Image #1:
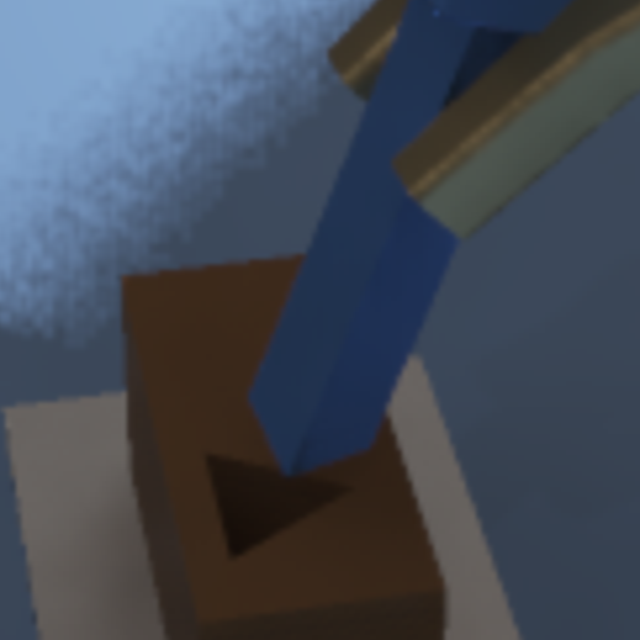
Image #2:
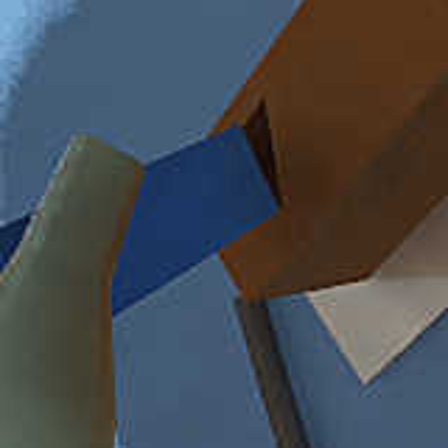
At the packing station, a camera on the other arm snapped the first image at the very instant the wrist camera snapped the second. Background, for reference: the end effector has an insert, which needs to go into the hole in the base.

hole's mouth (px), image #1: (263, 499)
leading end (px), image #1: (301, 440)
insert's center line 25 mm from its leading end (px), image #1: (375, 263)
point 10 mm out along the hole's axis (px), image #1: (262, 433)
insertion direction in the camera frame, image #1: [0.00, 0.83, 0.56]
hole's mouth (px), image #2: (251, 158)
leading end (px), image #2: (238, 176)
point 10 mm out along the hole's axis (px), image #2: (207, 160)
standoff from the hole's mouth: 7.0 mm
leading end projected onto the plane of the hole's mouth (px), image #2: (269, 174)
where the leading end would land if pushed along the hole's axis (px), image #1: (301, 486)
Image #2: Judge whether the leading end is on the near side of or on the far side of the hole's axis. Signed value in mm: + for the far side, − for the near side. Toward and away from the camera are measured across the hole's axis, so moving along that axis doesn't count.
-4.1
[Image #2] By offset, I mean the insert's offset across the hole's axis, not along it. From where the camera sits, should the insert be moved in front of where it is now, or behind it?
behind
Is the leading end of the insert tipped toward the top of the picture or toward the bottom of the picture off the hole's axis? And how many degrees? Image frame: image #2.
14 degrees up
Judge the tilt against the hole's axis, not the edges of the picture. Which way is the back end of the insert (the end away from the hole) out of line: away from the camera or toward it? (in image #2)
Toward it
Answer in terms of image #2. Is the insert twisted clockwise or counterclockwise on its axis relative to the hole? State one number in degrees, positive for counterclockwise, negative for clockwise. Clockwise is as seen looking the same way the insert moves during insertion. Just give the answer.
+6
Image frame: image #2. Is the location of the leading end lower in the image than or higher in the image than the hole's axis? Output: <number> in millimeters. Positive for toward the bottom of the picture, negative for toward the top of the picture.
+2.8
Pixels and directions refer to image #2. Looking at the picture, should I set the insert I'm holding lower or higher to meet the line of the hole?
higher
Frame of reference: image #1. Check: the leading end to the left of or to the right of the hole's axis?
right
